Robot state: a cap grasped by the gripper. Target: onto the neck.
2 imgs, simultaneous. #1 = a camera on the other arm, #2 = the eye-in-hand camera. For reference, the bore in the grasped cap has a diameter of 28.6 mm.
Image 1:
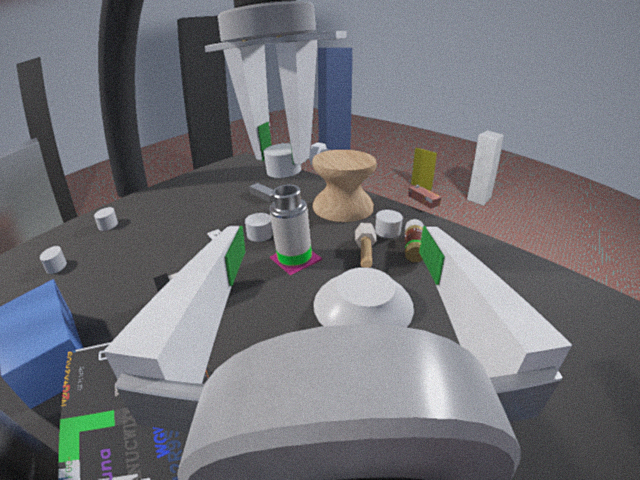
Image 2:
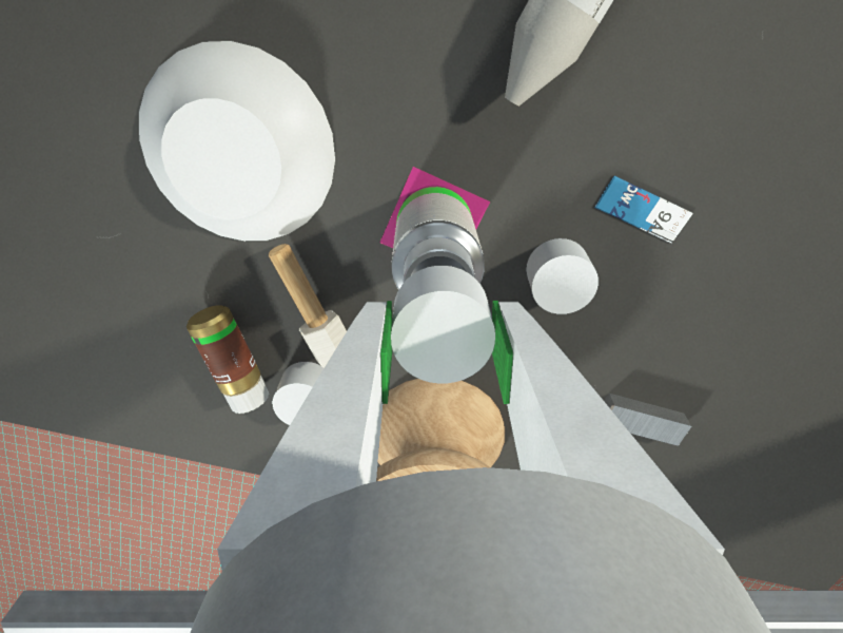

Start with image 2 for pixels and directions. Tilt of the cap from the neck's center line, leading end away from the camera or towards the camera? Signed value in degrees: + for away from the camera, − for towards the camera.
0
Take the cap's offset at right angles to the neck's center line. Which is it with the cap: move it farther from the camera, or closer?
Move it closer to the camera, 0.6 mm.
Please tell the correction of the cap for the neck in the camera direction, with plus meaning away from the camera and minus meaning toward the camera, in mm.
-0.6 mm
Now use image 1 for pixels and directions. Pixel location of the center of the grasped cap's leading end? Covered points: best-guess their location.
(284, 170)
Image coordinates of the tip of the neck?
(286, 190)
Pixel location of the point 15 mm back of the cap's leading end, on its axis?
(282, 155)
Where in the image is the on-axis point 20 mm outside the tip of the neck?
(283, 171)
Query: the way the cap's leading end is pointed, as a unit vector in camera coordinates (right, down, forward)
[0.07, 0.82, 0.58]
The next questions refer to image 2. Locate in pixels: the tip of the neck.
(439, 284)
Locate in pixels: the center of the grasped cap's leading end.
(440, 309)
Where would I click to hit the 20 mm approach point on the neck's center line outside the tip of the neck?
(441, 306)
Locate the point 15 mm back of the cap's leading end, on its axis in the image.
(442, 329)
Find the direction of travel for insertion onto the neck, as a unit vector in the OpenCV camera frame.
[0.00, -0.44, 0.90]
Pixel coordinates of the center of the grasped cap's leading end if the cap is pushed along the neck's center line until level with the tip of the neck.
(438, 286)
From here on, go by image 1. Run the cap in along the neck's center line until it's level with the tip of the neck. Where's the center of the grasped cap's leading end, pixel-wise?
(286, 190)
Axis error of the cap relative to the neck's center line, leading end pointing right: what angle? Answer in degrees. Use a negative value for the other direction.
0
